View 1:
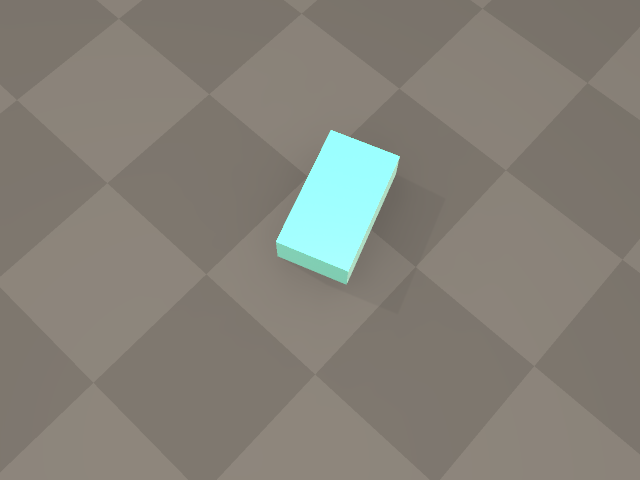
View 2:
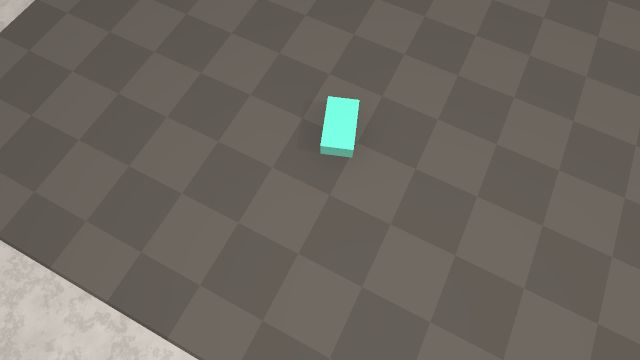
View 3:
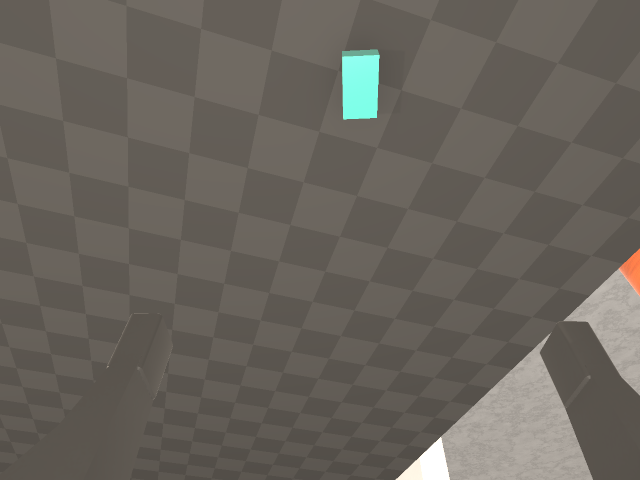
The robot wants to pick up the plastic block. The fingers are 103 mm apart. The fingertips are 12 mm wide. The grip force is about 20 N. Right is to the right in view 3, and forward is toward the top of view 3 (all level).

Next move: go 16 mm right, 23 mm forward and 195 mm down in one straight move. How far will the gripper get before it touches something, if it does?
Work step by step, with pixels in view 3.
Path of the gripper's tip: (357, 333) to (368, 43)
Height above the table: 203 mm to 7 mm
Nothing is in the way.
Answer: All the way
